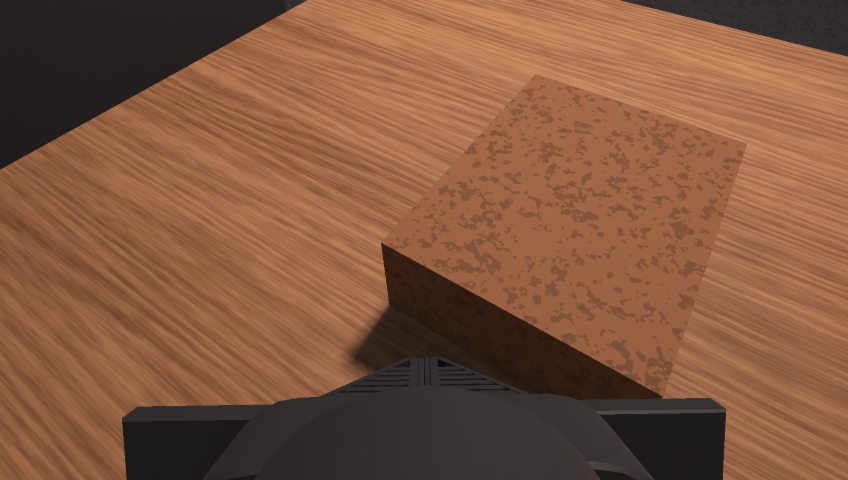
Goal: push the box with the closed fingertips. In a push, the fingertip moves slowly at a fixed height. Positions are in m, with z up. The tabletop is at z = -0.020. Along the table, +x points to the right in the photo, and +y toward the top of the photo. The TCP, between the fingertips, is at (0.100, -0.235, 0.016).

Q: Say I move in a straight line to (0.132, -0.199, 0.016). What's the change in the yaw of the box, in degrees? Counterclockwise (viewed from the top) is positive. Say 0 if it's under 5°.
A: 0
